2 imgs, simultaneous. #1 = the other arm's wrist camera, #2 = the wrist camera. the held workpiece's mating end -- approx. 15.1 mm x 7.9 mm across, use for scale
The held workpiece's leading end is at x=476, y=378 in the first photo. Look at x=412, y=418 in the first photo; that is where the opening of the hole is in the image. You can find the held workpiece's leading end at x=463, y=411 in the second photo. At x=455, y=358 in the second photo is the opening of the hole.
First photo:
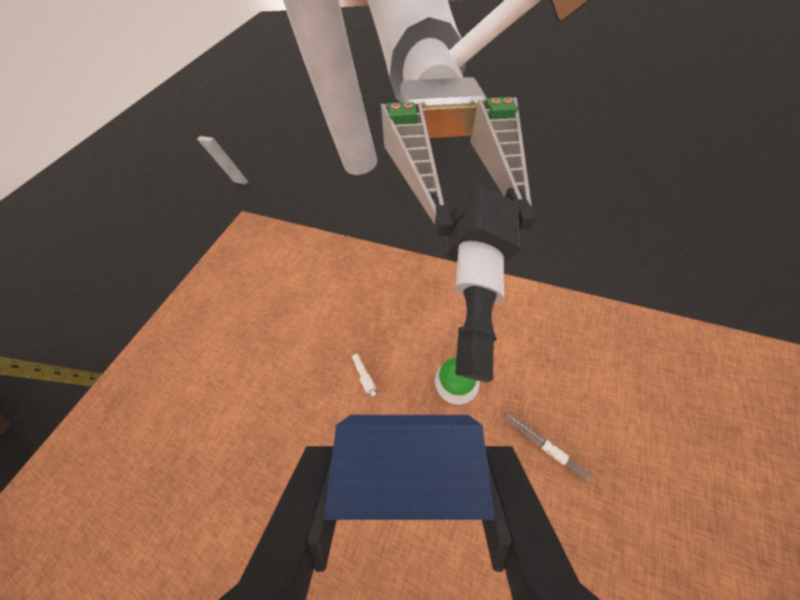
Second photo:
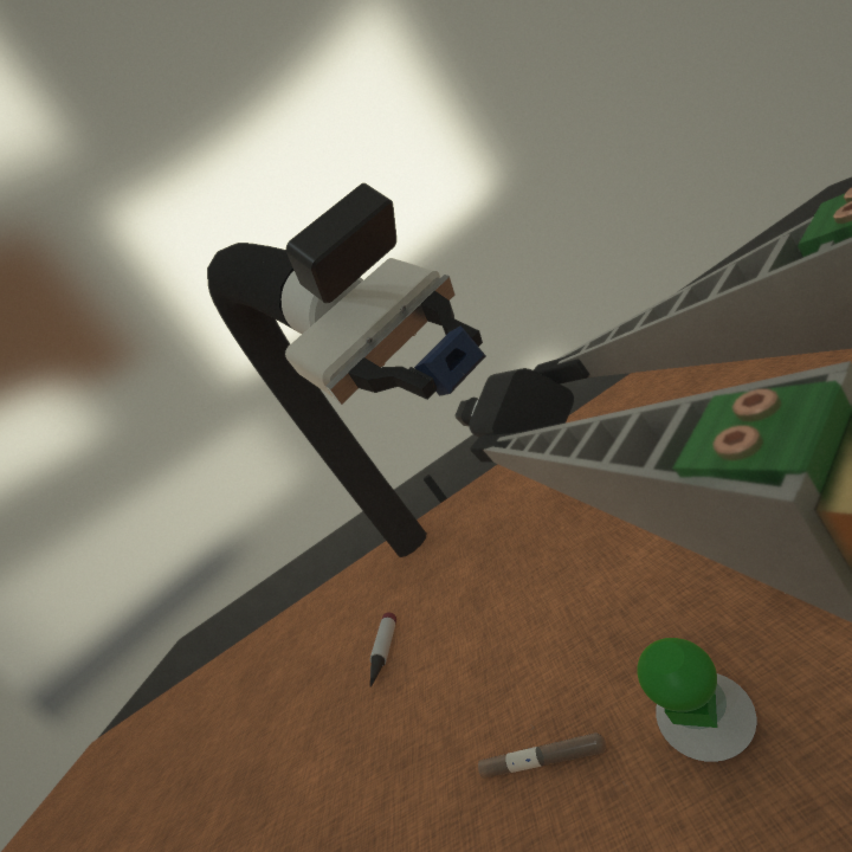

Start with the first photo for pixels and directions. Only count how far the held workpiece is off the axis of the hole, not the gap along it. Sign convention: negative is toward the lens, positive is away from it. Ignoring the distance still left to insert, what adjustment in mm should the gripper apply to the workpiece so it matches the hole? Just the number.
-25
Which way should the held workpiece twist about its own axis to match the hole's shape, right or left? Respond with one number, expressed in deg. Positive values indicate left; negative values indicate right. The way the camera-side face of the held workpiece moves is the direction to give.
23
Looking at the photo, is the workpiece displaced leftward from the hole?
No
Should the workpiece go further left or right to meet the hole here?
left
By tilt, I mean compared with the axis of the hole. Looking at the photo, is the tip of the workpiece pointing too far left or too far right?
It's pointing too far left.
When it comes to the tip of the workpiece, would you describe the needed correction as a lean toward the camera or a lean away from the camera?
Toward
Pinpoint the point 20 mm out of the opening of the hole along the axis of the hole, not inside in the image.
x=412, y=348
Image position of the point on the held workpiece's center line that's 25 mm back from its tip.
x=478, y=317
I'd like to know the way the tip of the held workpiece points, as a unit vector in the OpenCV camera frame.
[-0.15, 0.89, -0.44]
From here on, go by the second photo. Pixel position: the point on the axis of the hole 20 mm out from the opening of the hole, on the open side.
x=470, y=352
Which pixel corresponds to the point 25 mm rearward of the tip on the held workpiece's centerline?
x=478, y=411
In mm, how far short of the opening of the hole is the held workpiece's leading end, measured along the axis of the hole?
16 mm
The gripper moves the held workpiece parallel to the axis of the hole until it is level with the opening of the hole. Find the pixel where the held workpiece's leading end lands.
x=452, y=412
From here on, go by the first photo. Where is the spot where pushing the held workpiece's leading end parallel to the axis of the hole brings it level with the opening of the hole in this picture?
x=482, y=424
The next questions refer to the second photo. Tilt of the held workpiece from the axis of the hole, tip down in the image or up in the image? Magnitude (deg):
1 deg up
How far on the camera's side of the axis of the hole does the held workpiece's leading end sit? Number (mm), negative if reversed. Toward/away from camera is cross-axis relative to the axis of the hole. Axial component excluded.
11
